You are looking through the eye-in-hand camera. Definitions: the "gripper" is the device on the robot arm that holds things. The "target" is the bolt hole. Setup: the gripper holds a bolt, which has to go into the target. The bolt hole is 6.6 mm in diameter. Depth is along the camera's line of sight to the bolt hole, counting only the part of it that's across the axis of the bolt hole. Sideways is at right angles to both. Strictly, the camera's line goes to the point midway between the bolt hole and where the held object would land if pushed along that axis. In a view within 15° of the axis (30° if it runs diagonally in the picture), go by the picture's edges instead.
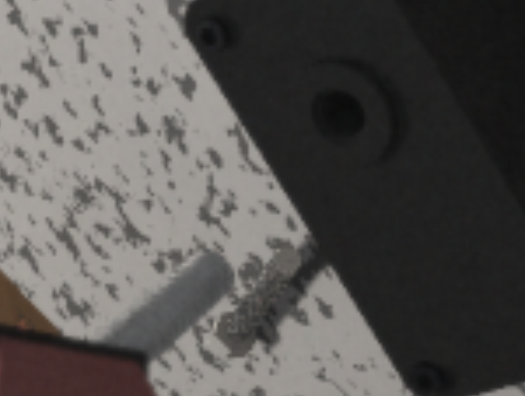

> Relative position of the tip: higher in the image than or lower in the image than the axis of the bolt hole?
Lower
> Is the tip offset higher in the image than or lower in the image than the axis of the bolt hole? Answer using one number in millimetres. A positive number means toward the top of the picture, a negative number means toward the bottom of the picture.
-4
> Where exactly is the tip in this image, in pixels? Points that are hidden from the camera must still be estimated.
(213, 271)
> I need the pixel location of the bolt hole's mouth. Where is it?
(339, 117)
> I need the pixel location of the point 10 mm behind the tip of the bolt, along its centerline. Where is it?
(162, 315)
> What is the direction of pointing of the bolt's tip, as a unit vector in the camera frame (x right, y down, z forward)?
[0.61, -0.29, 0.74]
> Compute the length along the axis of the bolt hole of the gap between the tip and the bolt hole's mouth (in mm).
35 mm
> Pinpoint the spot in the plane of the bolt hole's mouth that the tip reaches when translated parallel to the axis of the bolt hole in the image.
(360, 135)
